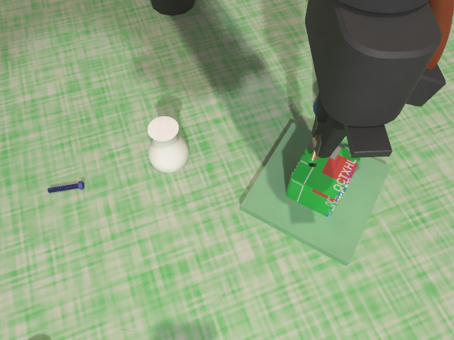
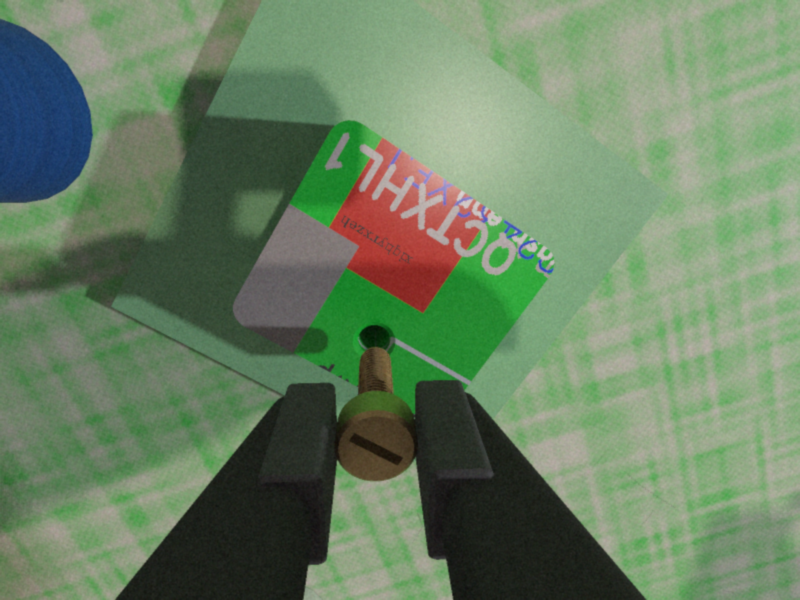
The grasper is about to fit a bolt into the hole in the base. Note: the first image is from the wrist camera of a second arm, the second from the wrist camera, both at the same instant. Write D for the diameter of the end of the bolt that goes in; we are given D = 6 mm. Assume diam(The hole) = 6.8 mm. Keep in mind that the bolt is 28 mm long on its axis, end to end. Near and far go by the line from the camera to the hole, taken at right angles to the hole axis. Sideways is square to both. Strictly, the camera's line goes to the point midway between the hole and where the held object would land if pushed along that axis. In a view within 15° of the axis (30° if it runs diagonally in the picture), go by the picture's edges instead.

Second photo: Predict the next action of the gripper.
It's lined up and straight, so guide it straight in.
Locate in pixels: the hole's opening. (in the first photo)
(312, 162)
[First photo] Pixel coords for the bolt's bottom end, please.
(314, 157)
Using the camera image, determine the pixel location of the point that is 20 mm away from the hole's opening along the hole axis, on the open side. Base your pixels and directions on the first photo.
(317, 150)
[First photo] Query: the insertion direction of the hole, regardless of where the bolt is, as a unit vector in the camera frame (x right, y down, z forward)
[-0.01, 0.51, 0.86]
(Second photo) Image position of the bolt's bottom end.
(375, 360)
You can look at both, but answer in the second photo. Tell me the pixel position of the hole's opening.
(374, 341)
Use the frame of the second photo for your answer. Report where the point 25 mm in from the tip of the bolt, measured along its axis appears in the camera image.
(376, 437)
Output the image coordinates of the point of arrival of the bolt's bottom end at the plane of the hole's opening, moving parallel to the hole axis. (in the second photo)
(374, 341)
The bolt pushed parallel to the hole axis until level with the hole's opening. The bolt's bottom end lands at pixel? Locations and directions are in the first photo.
(312, 163)
